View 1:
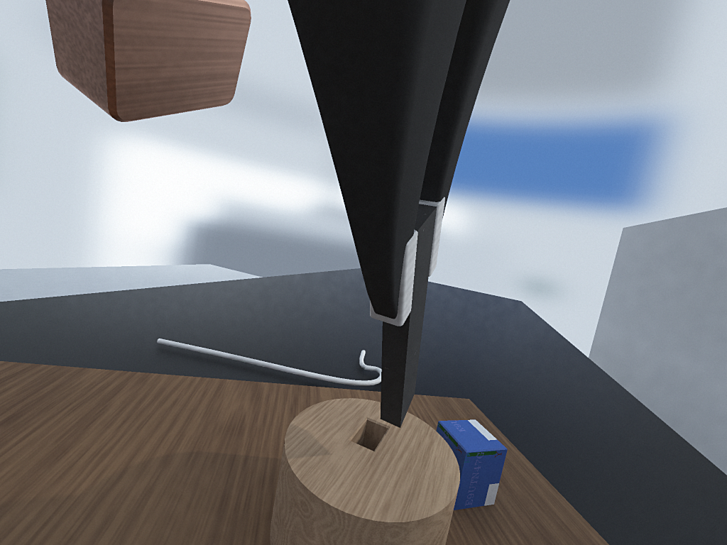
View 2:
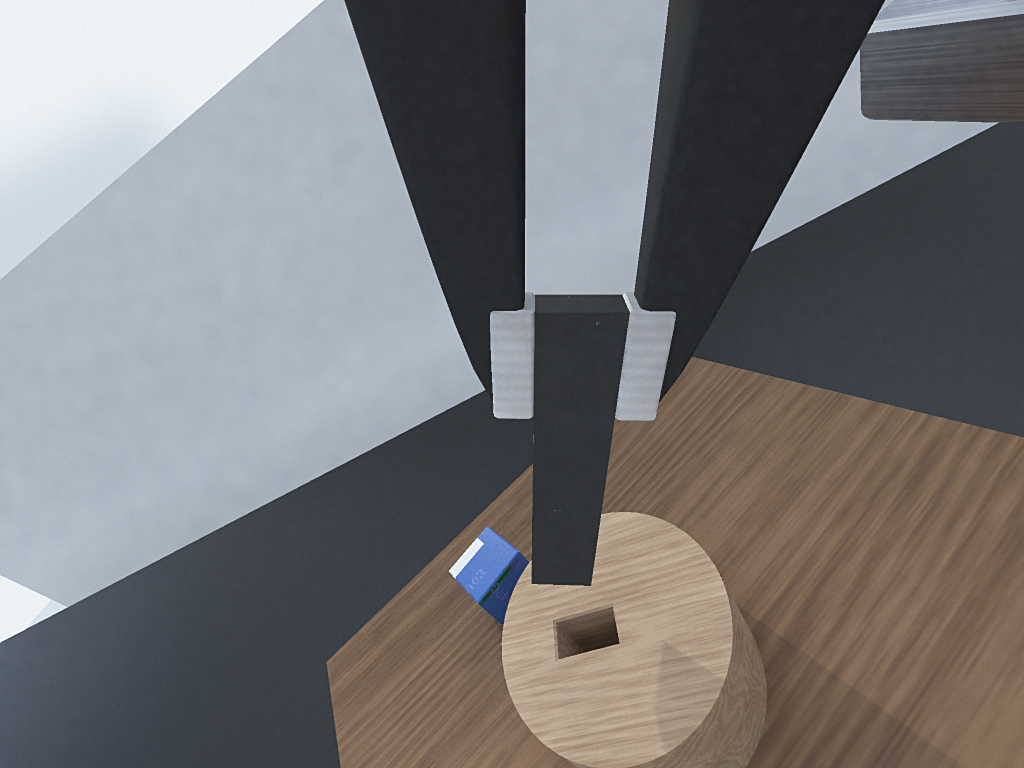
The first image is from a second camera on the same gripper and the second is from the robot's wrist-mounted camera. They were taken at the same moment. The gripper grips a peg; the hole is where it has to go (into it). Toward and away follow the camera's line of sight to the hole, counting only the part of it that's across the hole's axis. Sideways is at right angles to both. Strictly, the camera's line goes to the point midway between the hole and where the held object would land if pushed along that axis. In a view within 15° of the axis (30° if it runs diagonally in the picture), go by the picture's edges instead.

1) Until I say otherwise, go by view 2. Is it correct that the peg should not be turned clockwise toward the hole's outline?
Yes
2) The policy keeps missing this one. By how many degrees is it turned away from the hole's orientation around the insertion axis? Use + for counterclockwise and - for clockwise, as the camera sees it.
-2°
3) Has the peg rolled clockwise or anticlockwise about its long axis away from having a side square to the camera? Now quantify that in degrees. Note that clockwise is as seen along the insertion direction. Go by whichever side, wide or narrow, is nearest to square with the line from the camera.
anticlockwise, 6°
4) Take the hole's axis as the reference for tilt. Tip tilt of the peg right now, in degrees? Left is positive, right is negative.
+24°
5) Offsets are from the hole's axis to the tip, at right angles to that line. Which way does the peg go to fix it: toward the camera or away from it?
Toward the camera, 8 mm.
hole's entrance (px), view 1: (370, 432)
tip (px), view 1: (398, 405)
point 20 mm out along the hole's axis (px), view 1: (378, 392)
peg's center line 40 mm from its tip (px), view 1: (402, 340)
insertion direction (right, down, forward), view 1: [-0.18, 0.98, 0.11]
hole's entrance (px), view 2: (585, 631)
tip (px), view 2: (560, 571)
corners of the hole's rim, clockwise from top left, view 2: (555, 621), (611, 605), (618, 642), (557, 658)
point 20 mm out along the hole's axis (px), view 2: (556, 601)
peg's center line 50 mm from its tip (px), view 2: (569, 451)
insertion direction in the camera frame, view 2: [0.50, 0.71, 0.48]
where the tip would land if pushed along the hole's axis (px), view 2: (584, 599)
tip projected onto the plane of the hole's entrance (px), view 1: (390, 443)
